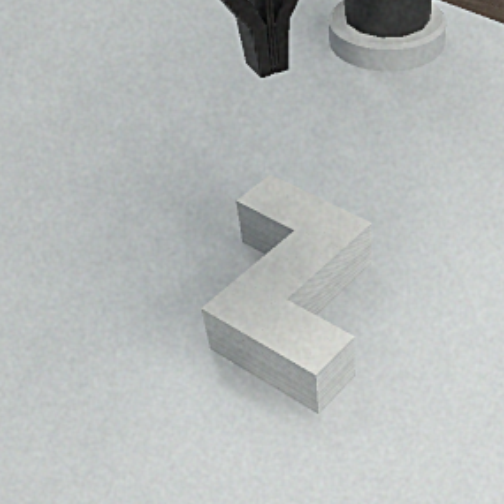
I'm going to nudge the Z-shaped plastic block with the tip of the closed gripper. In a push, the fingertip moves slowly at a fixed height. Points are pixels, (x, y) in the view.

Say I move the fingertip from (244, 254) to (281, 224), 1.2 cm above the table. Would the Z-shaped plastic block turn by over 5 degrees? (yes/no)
yes

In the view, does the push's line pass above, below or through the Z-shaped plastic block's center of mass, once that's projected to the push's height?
Above it

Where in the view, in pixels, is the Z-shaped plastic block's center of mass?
(292, 284)

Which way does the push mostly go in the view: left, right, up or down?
right
